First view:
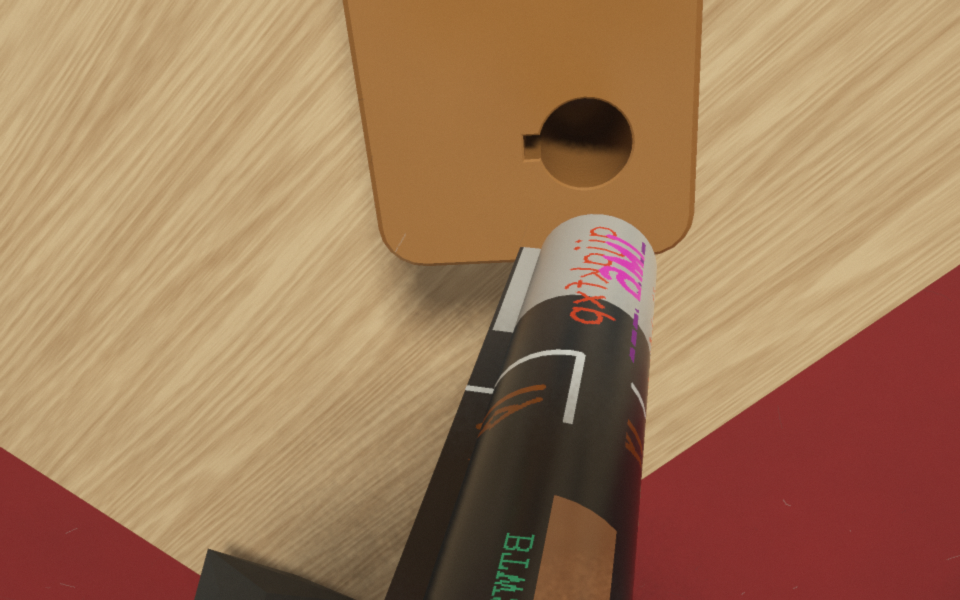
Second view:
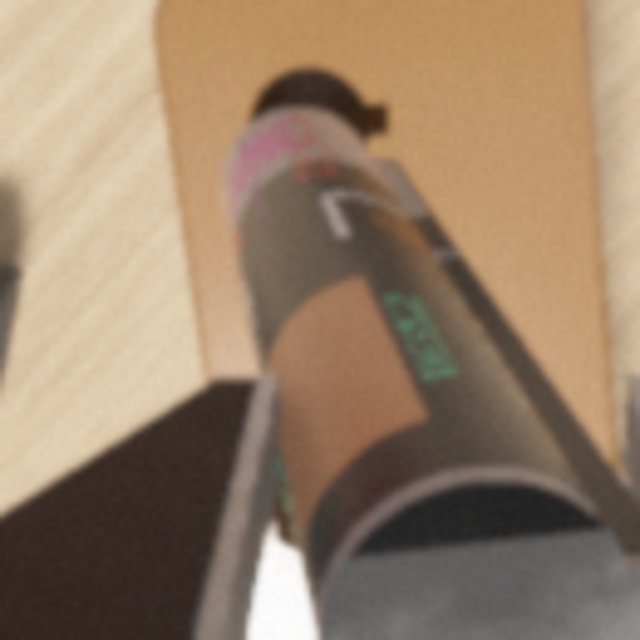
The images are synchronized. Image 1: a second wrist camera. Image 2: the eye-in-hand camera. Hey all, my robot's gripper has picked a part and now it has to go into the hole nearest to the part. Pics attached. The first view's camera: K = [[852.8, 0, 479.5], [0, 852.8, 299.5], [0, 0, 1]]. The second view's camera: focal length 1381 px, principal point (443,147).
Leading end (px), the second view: (296,181)
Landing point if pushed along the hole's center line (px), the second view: (307,99)
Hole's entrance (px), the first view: (585,144)
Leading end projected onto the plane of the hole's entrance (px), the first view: (585,164)
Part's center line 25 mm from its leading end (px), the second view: (323,245)
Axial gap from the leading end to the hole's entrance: 44.1 mm
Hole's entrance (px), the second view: (309,126)
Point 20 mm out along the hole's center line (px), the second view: (305,161)
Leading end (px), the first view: (596,268)
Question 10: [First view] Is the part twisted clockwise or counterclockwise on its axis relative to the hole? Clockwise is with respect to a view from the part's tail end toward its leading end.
Clockwise
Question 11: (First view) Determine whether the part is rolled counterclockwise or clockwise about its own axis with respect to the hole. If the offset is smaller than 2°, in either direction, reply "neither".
Clockwise
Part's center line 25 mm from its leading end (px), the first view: (578,358)
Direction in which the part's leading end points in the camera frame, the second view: [-0.21, -0.24, 0.95]
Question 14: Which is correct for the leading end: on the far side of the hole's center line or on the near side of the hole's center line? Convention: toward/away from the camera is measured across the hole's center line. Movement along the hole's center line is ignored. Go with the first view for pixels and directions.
Far side
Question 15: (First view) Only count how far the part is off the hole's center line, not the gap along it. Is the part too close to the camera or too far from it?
Too far
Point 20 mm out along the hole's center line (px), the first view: (589,183)
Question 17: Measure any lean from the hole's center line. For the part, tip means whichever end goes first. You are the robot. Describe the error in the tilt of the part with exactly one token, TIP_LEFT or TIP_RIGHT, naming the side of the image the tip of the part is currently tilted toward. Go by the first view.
TIP_RIGHT
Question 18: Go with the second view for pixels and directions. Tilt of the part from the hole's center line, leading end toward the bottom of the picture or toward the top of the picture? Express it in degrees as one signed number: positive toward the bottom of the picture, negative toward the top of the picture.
0
